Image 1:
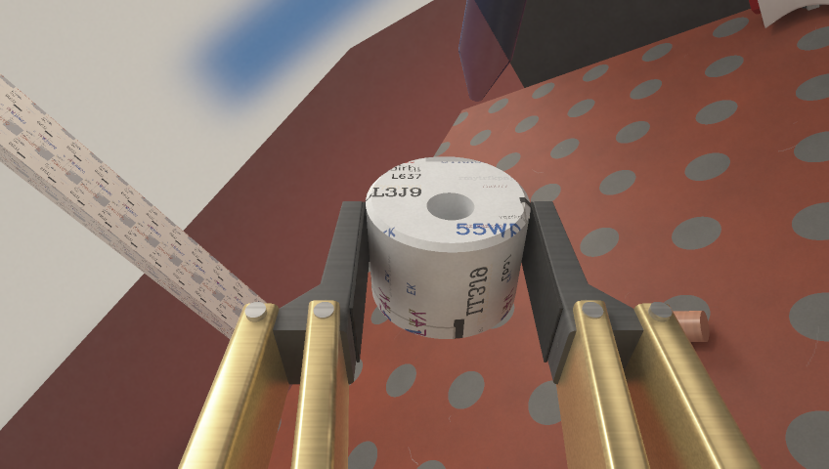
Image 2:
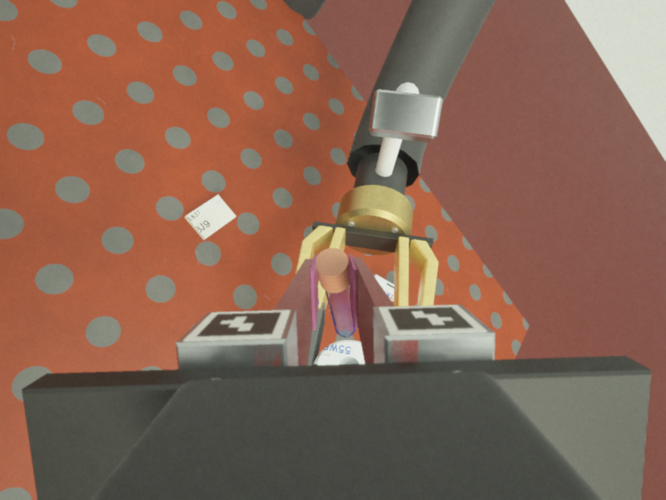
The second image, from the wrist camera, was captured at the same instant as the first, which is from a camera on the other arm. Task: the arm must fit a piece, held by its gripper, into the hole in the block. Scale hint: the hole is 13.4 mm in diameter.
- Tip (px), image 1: x=475, y=98
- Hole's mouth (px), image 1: x=450, y=205
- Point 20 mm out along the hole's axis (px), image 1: x=454, y=141
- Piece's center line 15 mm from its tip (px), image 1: x=490, y=30
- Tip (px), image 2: x=347, y=334
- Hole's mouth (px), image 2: x=349, y=367
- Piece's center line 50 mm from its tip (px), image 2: x=338, y=292
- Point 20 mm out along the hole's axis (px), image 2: x=350, y=359
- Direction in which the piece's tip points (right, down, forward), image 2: [0.11, 0.57, 0.82]
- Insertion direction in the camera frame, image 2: [0.02, 0.50, 0.87]
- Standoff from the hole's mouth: 35.6 mm
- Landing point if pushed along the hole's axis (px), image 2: x=346, y=352
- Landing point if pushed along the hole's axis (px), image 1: x=465, y=225

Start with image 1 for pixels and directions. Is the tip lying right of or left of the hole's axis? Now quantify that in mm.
Right, 4.5 mm

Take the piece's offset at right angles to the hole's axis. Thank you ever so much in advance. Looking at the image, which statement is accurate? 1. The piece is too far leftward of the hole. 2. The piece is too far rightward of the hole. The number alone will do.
2

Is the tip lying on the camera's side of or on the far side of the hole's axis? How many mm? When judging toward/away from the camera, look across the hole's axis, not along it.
Camera's side, 8.7 mm

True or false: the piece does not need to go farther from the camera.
False

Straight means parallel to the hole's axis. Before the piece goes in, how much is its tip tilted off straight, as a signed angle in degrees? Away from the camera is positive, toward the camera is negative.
+3°

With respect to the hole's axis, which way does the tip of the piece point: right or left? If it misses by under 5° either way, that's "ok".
Left

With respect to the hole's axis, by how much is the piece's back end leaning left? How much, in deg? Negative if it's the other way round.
-7
